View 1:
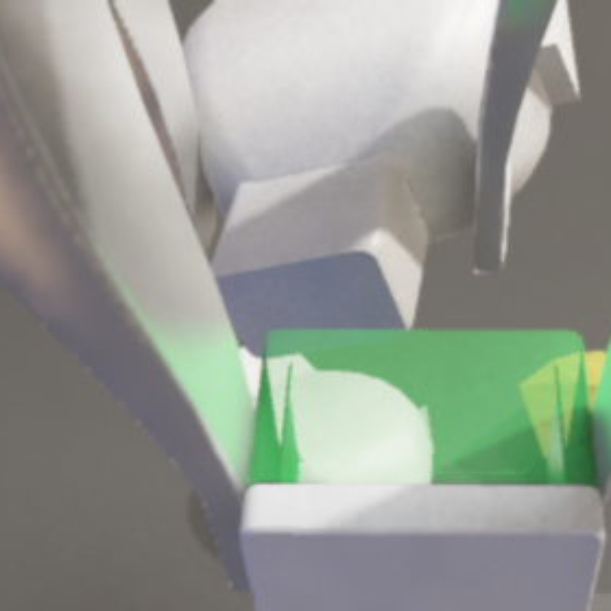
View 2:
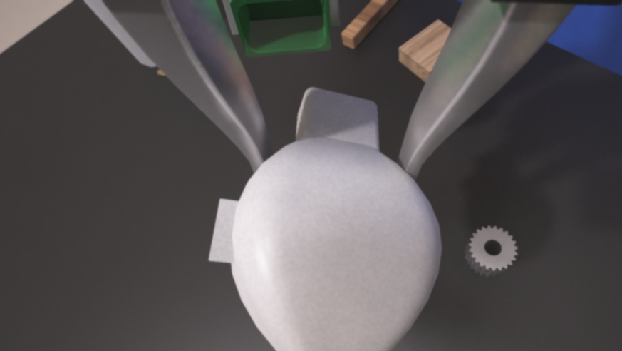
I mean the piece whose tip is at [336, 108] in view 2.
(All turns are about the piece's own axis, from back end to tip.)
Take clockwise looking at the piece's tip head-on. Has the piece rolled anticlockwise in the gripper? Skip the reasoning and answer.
yes

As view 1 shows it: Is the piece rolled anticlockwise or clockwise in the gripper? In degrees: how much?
17° anticlockwise

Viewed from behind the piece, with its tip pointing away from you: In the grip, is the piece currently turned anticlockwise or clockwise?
clockwise

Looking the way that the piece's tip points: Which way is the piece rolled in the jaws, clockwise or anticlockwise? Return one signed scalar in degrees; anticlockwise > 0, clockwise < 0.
-17
